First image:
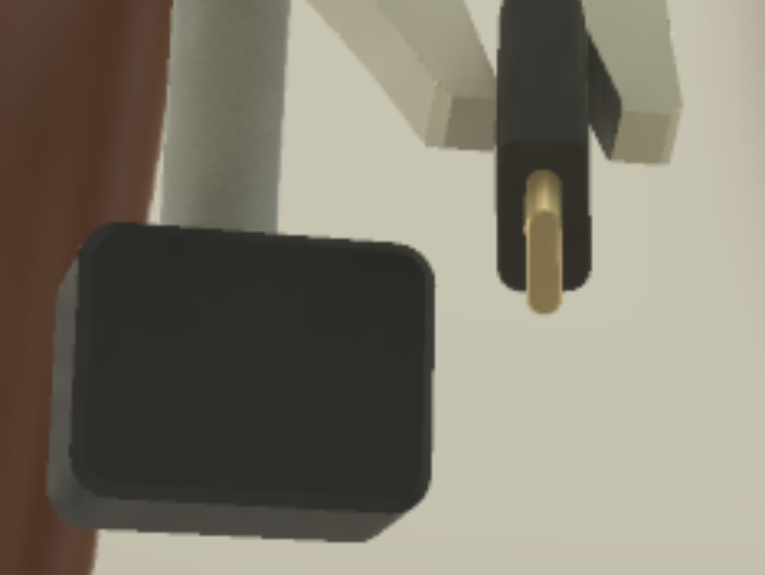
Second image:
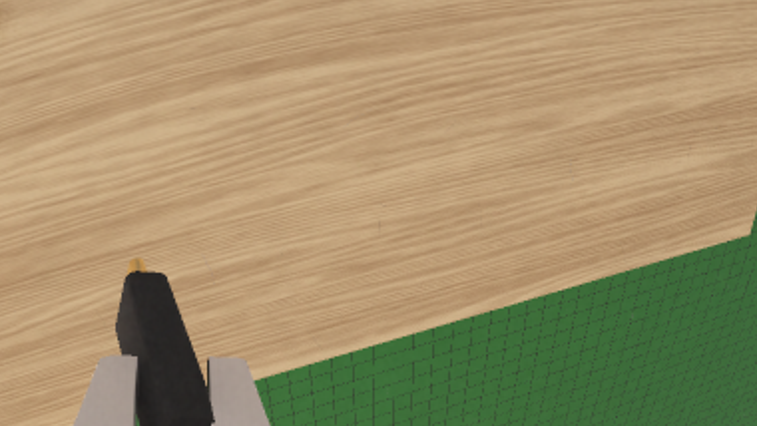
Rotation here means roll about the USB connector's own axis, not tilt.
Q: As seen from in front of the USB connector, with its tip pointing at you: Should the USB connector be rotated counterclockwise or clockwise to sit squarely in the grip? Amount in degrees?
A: clockwise, 11 degrees

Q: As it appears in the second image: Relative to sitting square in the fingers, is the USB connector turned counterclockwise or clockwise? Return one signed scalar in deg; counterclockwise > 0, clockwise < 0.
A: -11

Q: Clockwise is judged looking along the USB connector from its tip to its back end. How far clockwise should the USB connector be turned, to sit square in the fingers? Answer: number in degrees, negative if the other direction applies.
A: 11
